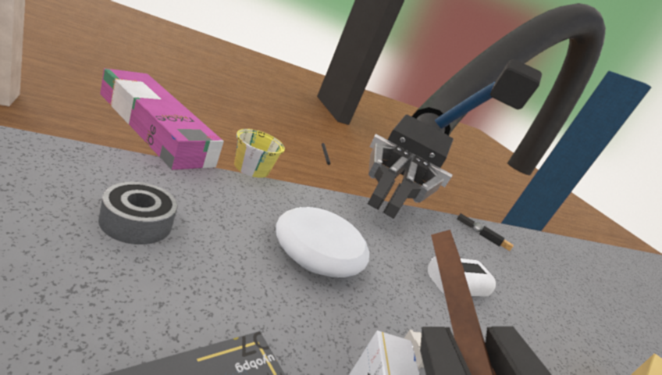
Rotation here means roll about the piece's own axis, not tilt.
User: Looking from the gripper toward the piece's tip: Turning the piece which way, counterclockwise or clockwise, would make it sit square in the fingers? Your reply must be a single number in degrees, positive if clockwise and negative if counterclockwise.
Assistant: 24

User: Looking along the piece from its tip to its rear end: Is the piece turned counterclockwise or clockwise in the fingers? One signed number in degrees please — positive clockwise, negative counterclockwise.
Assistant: 24

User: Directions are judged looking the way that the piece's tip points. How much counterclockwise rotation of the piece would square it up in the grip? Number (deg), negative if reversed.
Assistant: -24

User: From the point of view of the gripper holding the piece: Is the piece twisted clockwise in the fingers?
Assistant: no
